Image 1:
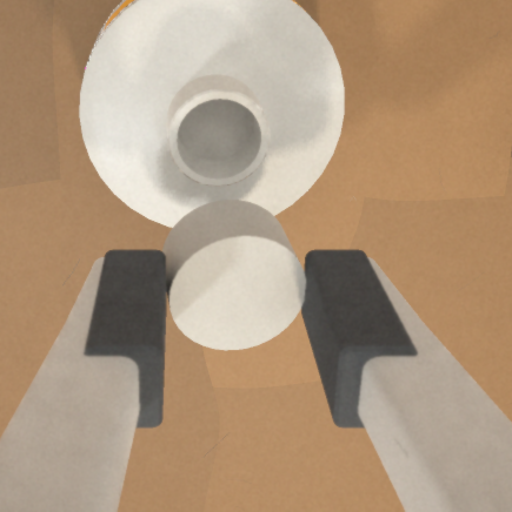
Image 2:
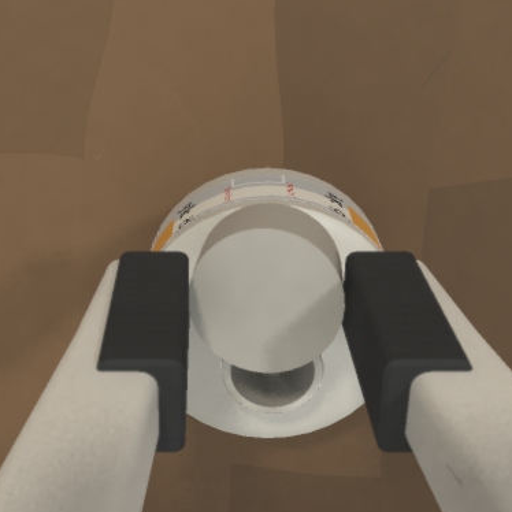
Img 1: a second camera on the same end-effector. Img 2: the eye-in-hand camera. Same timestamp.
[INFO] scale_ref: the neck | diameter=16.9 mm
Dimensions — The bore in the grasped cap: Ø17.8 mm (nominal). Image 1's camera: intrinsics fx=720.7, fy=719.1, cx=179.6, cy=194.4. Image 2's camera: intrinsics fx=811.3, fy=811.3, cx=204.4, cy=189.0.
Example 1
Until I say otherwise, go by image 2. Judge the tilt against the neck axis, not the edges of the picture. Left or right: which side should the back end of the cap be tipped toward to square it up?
Right
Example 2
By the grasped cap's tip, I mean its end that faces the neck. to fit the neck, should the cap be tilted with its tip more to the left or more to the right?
left
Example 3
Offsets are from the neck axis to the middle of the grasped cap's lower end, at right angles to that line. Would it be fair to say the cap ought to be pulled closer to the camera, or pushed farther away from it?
pushed
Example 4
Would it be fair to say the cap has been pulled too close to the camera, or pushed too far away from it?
pulled
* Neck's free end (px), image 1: [219, 139]
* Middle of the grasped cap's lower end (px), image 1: [224, 254]
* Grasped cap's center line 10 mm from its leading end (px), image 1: [236, 288]
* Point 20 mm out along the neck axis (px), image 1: [231, 187]
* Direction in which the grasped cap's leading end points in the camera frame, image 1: [-0.13, -0.46, 0.88]
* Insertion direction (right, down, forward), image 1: [-0.03, -0.40, 0.92]
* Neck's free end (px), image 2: [272, 371]
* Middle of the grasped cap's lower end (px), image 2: [269, 270]
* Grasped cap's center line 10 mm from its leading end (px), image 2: [266, 296]
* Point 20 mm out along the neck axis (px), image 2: [278, 451]
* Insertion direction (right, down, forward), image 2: [0.03, -0.35, 0.94]
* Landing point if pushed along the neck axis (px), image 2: [268, 262]
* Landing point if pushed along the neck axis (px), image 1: [223, 247]
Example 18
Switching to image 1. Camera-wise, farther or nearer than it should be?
Farther
